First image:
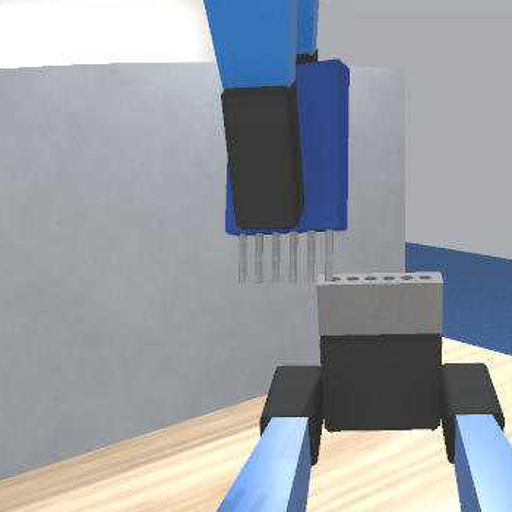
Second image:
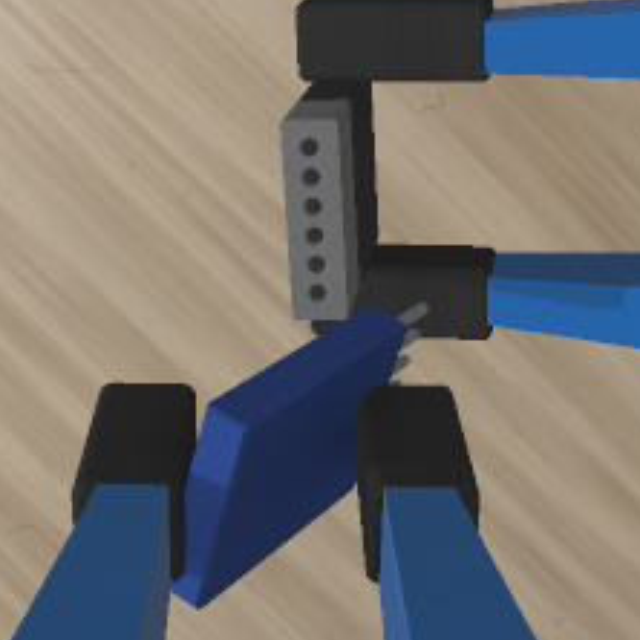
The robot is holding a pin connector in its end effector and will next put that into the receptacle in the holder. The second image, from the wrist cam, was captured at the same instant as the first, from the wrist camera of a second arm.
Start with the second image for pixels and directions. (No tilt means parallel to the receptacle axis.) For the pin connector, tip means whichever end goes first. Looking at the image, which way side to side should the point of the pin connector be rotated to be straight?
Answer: Left
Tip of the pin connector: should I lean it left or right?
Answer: Left.
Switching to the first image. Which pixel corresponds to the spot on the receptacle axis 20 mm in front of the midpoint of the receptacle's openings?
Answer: (377, 136)
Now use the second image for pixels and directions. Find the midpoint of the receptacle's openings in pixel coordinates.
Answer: (314, 221)
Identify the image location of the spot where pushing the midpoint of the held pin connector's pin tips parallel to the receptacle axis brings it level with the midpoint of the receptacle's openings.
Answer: (404, 362)
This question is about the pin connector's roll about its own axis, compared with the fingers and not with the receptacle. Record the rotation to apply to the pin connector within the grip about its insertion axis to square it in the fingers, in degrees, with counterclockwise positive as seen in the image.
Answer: +16°
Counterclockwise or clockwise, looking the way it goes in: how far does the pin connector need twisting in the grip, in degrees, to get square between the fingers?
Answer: counterclockwise, 16 degrees
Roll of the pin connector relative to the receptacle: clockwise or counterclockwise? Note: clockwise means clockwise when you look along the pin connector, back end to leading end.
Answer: Clockwise
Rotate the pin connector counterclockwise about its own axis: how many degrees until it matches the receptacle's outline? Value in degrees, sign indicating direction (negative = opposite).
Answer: 20
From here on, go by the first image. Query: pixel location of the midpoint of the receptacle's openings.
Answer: (379, 278)
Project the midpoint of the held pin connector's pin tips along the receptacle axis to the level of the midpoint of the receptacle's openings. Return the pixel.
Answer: (285, 297)
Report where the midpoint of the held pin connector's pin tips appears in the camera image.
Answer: (284, 282)
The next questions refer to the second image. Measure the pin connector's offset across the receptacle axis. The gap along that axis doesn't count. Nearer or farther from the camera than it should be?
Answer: farther
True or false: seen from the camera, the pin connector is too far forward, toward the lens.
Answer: False
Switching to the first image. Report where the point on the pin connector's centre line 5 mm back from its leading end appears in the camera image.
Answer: (284, 244)
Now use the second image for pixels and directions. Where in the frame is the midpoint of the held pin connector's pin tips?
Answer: (401, 372)
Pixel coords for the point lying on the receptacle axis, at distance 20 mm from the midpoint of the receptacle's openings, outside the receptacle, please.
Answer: (269, 304)
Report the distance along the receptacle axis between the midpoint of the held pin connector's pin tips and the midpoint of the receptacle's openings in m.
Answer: 0.0021 m
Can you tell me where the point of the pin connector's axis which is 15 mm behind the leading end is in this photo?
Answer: (308, 437)
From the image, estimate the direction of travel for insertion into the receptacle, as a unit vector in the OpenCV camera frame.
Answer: [0.19, -0.39, 0.90]
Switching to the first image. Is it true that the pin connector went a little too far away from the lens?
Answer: No
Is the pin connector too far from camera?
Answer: No
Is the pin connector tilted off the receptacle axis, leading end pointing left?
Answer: Yes
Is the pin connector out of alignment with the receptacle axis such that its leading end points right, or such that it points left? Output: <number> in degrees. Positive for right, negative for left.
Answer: -3
